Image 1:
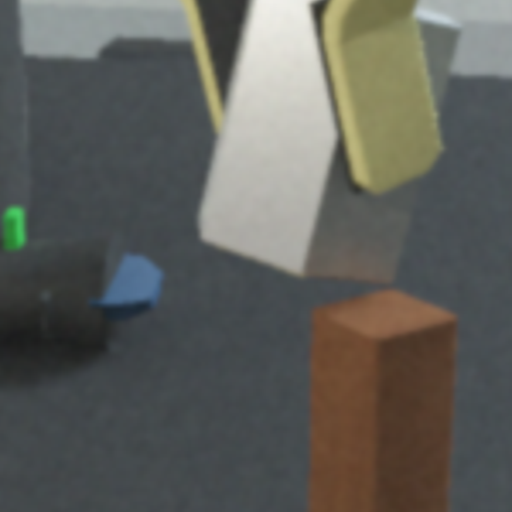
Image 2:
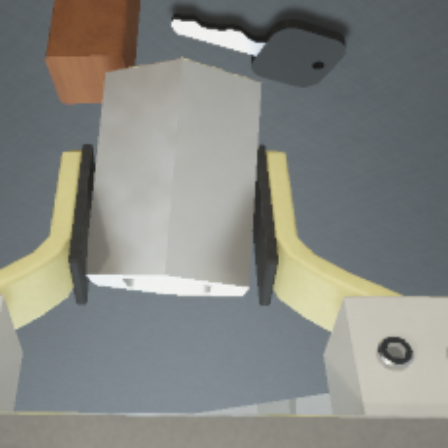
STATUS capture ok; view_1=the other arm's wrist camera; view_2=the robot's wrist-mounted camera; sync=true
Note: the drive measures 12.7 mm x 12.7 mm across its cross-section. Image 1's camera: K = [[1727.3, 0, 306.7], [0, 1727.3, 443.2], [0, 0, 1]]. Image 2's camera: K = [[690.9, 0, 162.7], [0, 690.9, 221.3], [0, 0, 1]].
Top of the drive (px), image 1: [384, 313]
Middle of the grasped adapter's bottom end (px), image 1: [293, 250]
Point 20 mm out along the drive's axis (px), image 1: [390, 145]
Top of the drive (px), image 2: [90, 80]
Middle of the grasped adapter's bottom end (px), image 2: [183, 92]
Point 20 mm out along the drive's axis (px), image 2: [78, 186]
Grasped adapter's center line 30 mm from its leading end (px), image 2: [168, 279]
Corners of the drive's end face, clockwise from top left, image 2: [43, 56], [122, 55], [133, 103], [61, 103]
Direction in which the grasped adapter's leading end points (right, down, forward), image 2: [0.08, -0.98, 0.19]
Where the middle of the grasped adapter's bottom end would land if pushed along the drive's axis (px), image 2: [184, 73]
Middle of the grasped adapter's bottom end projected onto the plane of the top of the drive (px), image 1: [293, 280]
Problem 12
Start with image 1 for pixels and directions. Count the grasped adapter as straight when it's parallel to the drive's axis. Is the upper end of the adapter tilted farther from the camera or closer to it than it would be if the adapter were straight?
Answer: farther
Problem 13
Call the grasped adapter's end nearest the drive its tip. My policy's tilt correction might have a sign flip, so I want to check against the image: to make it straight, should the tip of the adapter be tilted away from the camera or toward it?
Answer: The tip should be tilted away from the camera.
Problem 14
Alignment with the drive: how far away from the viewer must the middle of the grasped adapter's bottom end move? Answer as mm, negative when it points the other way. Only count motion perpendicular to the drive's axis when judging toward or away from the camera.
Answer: -11.4
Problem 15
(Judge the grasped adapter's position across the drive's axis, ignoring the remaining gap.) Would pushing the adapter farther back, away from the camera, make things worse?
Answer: Yes
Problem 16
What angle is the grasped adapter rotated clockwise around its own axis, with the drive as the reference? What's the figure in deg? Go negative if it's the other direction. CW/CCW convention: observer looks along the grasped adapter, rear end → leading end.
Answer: 4
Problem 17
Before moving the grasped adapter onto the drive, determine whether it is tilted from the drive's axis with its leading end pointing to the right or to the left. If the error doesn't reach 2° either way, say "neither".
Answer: Left
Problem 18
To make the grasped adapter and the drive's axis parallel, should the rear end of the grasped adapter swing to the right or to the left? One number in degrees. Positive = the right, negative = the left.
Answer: -13
